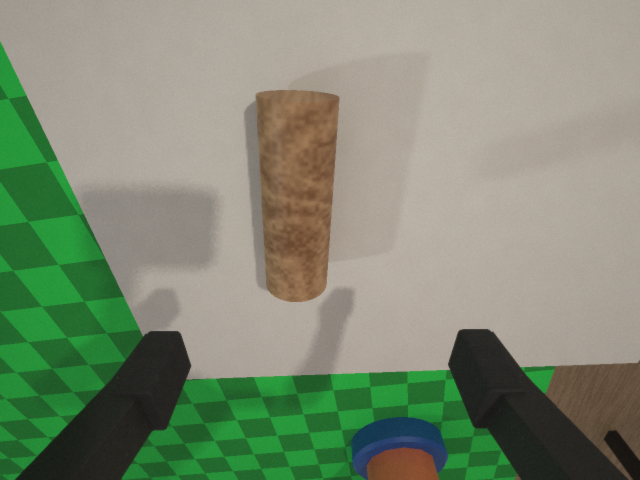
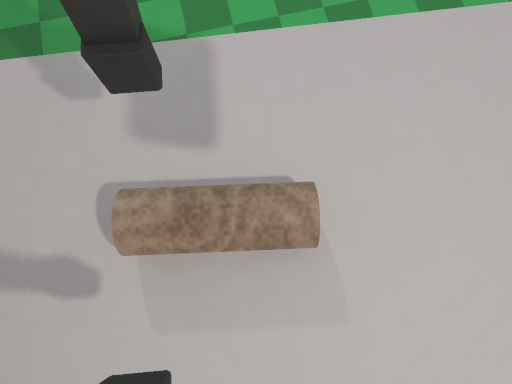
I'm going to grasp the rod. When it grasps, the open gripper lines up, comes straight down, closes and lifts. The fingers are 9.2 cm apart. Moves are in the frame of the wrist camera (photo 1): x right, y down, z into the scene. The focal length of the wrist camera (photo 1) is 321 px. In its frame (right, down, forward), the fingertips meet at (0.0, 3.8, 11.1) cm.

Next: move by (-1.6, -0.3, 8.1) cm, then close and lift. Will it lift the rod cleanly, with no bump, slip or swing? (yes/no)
no

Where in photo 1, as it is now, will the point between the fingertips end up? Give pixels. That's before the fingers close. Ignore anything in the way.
(293, 297)

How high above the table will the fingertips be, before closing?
2.1 cm

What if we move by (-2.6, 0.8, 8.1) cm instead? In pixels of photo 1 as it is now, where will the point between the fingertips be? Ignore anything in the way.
(277, 315)

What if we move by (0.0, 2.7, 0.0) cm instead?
(319, 425)

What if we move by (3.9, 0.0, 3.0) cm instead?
(409, 325)

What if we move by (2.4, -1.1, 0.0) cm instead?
(389, 317)

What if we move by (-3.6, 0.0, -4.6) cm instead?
(143, 425)

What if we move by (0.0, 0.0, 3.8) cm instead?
(319, 321)

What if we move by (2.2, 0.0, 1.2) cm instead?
(376, 338)

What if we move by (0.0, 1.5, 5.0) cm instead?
(319, 344)
